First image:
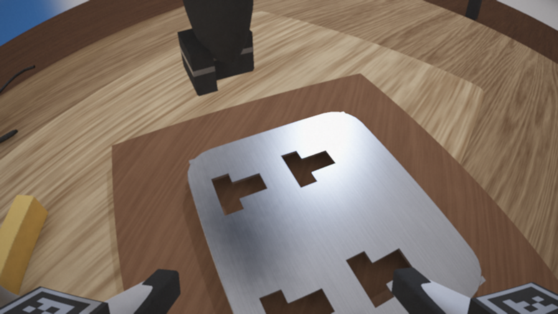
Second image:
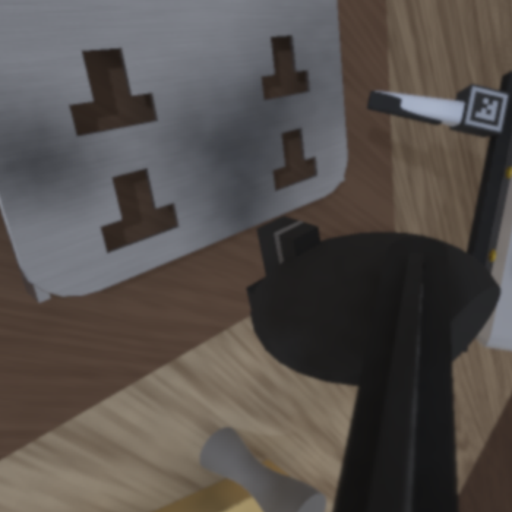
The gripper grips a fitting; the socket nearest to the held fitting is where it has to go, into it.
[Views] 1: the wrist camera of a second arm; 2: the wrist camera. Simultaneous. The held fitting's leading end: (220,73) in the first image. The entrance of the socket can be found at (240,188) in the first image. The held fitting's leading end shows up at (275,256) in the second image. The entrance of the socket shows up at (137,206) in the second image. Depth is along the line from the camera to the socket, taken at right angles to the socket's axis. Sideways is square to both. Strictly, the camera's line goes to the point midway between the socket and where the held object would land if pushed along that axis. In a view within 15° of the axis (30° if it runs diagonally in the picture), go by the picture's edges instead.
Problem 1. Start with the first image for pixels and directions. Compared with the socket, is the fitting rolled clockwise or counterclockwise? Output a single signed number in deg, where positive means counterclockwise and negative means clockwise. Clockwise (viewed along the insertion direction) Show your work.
Across its tip, its midline runs from (191,81) to (248,66)
Matched to the socket, that would run from (191,80) to (248,66)
So it's rolled about 2° counterclockwise
Answer: 2

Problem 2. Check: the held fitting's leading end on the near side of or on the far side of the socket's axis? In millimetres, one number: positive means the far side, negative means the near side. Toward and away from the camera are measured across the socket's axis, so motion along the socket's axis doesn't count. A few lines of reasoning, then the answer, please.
The first image: tip at (220,73), socket at (240,188)
The second image: tip at (275,256), socket at (137,206)
Let g be the gap along the axis, d the offset away from the first image's camera, and s the offset to the right in the first image
s ≈ 0.4 mm
In the first image it looks 39.1 mm out along the axis: 0.63 g + 0.78 d = 39.1
In the second image it looks 35.0 mm out along the axis: 0.49 g - 0.74 d - 0.46 s = 35.0
Solving: g = 66.5 mm, d = -3.5 mm
Answer: -3.5
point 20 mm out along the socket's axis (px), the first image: (235,161)
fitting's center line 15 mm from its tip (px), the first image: (215,33)
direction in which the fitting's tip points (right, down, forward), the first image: [0.00, 0.70, 0.71]
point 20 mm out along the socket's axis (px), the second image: (169,220)
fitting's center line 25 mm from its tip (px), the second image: (342,281)
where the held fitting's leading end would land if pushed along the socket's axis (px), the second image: (147,204)
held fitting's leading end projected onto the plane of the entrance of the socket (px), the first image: (242,193)
